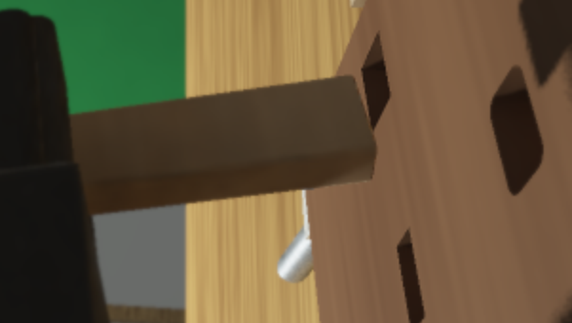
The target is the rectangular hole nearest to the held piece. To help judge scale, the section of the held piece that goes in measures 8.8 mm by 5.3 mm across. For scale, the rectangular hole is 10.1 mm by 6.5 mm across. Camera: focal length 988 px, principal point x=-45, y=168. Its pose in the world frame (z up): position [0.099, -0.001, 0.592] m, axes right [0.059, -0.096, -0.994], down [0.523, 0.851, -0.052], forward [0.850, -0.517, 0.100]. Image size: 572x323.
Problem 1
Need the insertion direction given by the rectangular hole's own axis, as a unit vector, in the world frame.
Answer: [0.00, 0.00, -1.00]
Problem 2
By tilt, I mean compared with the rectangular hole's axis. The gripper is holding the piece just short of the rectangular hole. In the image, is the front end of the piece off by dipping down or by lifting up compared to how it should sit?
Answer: up
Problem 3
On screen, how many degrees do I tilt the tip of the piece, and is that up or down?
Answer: 11°, down
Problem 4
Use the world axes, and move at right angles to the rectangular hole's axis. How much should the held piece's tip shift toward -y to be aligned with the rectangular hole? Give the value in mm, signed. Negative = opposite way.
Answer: -2.0
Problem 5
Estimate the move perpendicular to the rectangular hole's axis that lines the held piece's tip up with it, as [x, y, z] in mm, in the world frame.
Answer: [-3.5, 2.0, 0.0]
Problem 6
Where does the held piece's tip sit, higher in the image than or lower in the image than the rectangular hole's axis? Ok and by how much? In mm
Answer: 0.4 mm lower
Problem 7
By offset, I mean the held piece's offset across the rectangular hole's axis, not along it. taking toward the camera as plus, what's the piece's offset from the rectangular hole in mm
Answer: -4.0 mm
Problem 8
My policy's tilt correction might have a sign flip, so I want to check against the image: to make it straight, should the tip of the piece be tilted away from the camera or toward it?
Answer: The tip should be tilted away from the camera.
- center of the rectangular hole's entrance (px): x=515, y=129
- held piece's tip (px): x=362, y=127
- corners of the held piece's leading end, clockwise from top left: x=352, y=69, x=378, y=148, x=371, y=185, x=347, y=108
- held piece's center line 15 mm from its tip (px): x=186, y=150
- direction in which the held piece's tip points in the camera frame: [0.98, -0.13, -0.17]
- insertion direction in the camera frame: [0.99, 0.05, -0.10]
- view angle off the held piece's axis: 77°
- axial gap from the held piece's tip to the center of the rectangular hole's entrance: 10.9 mm
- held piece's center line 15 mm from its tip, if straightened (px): x=186, y=119
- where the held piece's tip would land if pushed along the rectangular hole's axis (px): x=493, y=133
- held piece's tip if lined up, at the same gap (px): x=377, y=123
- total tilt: 11°
